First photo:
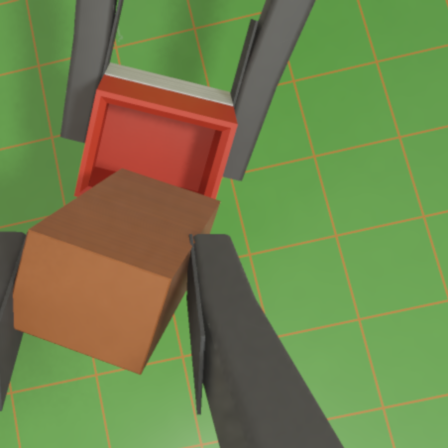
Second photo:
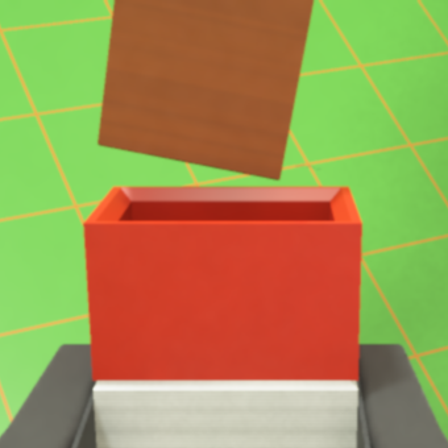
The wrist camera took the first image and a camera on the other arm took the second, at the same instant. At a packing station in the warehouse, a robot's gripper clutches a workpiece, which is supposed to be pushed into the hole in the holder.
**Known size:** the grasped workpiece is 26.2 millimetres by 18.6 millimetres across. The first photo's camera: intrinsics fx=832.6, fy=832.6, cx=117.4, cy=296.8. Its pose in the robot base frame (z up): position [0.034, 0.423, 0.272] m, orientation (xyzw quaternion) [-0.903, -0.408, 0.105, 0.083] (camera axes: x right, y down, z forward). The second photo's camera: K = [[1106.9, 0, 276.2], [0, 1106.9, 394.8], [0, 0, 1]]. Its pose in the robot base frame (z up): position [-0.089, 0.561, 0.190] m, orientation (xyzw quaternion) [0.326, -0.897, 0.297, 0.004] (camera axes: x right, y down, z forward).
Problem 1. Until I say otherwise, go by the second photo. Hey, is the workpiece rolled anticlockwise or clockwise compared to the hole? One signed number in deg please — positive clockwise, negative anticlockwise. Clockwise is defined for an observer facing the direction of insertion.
2
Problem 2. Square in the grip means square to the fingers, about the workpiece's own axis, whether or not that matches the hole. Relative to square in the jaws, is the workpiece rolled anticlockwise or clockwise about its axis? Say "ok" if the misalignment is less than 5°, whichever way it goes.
clockwise
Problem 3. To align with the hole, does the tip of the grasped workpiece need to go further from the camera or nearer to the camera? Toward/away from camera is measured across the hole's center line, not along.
nearer
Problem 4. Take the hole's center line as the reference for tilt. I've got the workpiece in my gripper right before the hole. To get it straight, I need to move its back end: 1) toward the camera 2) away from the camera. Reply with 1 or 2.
2
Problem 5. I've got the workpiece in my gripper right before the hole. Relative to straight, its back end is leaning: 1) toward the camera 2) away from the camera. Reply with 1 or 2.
1
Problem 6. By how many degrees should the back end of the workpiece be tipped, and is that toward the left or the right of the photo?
10°, toward the left.
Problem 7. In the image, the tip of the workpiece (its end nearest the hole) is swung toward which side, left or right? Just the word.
left
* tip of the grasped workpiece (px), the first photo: [160, 218]
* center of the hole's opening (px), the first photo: [153, 161]
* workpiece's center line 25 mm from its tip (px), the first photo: [140, 241]
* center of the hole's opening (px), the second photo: [227, 203]
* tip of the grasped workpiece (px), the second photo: [195, 149]
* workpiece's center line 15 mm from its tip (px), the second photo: [211, 46]
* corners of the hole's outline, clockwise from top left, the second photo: [130, 189], [330, 189], [337, 219], [109, 219]
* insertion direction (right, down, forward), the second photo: [0.00, 0.94, 0.35]
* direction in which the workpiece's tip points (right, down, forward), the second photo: [-0.18, 0.89, 0.42]
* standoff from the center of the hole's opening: 5.8 mm
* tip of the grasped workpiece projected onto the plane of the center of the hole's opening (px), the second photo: [196, 188]
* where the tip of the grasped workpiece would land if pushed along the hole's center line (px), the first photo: [161, 211]
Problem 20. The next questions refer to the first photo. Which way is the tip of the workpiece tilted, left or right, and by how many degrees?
Right, 10 degrees
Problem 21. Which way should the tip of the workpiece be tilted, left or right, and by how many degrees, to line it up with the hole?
Left, 10 degrees
